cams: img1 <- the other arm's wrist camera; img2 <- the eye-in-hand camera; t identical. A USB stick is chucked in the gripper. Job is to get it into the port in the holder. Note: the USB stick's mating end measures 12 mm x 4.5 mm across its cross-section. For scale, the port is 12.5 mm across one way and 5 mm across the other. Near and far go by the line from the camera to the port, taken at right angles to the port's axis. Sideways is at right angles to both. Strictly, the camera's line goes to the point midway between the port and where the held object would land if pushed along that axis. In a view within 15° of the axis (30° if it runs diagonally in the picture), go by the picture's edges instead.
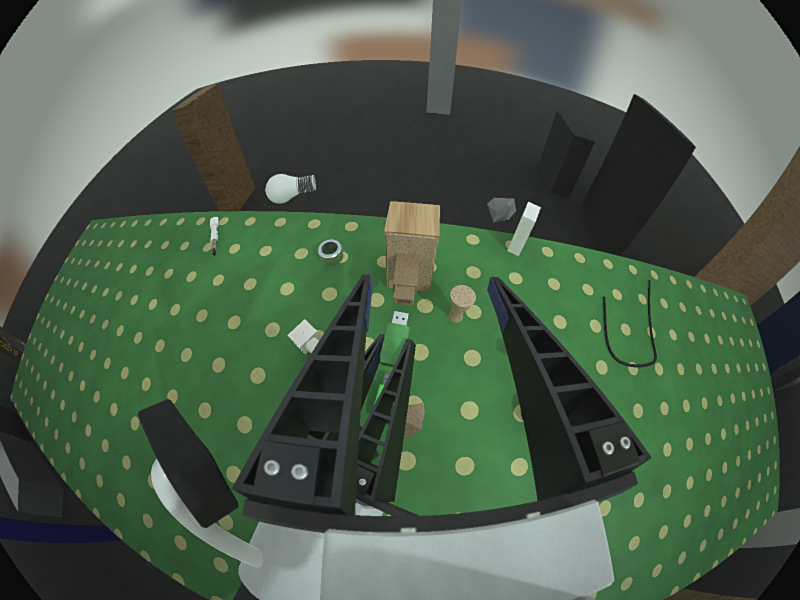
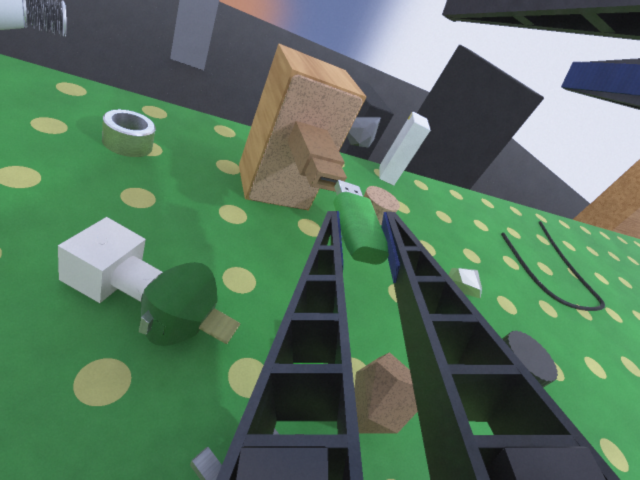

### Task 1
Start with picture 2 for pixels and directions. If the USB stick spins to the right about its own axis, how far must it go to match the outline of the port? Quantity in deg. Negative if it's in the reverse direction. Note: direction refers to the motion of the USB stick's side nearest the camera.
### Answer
-2
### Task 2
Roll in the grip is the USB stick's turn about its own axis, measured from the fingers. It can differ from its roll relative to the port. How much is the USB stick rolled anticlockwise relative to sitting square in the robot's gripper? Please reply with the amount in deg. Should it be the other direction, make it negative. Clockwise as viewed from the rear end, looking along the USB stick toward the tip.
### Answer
-25
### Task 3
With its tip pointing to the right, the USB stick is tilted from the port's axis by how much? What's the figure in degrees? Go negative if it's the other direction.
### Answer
+5
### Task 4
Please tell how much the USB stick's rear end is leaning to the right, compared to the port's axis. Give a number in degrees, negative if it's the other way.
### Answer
-5
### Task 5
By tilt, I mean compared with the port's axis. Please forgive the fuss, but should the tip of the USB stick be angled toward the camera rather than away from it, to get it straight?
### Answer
Yes
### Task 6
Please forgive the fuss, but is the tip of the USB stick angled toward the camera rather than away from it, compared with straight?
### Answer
No
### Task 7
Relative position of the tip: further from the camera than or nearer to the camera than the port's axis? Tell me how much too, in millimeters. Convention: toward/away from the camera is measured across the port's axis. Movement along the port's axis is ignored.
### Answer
Nearer, 7.0 mm
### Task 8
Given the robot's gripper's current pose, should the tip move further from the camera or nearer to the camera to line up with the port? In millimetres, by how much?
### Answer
Further, 7.0 mm
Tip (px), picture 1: (401, 313)
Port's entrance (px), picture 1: (403, 301)
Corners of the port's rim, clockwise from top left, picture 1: (396, 299), (410, 300), (410, 303), (396, 302)
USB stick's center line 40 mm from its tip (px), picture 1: (391, 358)
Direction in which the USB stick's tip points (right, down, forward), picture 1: [0.20, -0.86, 0.47]
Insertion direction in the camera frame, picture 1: [0.11, -0.85, 0.51]
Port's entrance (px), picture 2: (328, 182)
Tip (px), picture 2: (346, 186)
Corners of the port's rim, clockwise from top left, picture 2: (320, 176), (340, 180), (336, 188), (316, 183)
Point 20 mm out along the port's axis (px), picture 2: (339, 205)
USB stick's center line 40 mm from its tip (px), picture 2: (367, 245)
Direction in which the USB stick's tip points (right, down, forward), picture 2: [-0.16, -0.71, 0.69]
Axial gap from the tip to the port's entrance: 17.2 mm
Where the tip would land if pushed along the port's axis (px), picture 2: (336, 166)
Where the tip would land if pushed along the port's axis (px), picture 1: (403, 295)
